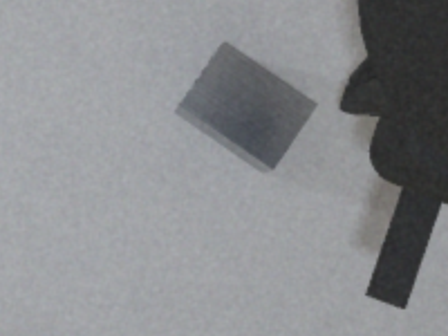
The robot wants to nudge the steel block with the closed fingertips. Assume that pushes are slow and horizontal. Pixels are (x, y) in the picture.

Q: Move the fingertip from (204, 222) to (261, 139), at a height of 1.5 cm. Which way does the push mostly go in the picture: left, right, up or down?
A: up

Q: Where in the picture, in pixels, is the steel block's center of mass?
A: (243, 108)

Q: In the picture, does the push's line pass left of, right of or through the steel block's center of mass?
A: Right of it

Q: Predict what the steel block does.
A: It slides, and turns counterclockwise by about 30° (seen from above).
